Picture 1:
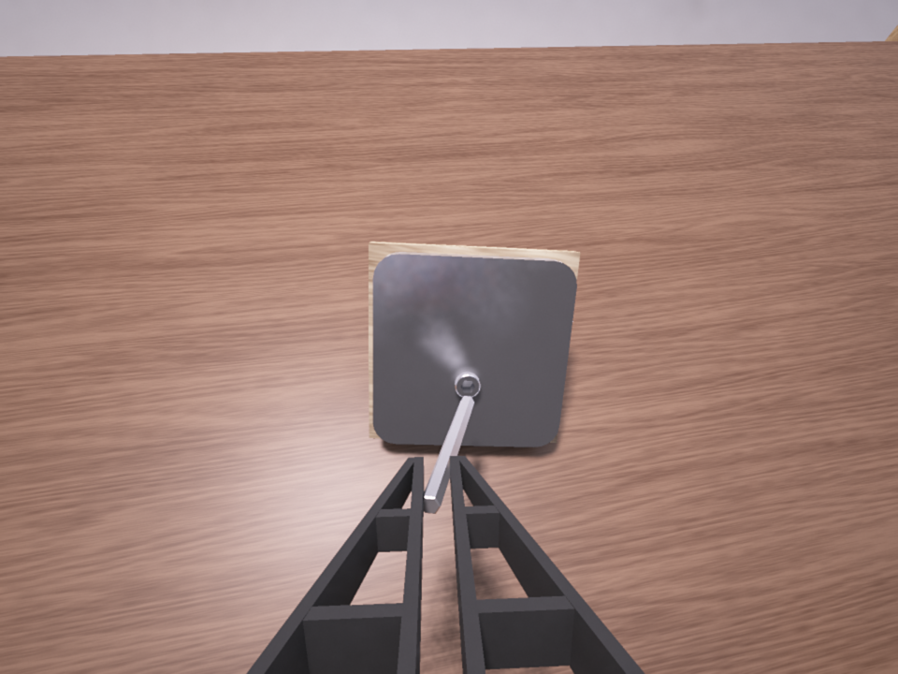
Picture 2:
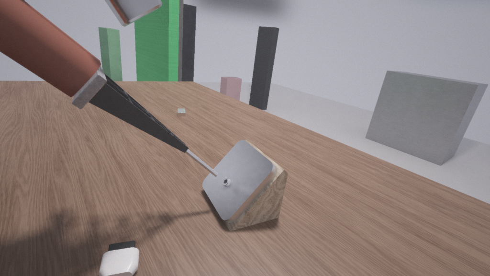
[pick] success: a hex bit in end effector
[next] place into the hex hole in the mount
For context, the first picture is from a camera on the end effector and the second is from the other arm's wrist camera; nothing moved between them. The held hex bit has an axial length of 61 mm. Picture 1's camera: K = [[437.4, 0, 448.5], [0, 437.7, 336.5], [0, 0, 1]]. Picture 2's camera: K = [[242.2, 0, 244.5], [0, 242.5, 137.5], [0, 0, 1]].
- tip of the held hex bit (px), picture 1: (467, 401)
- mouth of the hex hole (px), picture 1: (467, 386)
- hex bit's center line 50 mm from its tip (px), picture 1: (439, 477)
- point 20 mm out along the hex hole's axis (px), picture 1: (472, 408)
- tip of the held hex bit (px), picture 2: (216, 175)
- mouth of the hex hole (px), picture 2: (225, 181)
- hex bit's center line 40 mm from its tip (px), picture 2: (189, 153)
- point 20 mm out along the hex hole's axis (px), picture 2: (213, 173)
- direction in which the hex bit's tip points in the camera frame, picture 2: [0.66, 0.63, 0.41]
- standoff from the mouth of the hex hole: 13.9 mm
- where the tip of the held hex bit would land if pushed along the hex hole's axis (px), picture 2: (225, 181)
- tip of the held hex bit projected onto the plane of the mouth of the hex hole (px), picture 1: (464, 386)
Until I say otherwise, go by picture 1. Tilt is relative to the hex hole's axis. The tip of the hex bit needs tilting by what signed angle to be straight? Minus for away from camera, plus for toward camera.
+4°
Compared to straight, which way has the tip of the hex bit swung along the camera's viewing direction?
Away from the camera
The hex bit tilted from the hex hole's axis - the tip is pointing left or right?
right
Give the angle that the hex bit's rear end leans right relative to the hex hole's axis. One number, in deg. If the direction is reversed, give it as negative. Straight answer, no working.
-12
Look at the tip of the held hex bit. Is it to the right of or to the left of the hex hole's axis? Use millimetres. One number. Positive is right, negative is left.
-1.2
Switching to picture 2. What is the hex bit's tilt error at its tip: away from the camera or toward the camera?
The tip is off by 12° toward the camera.
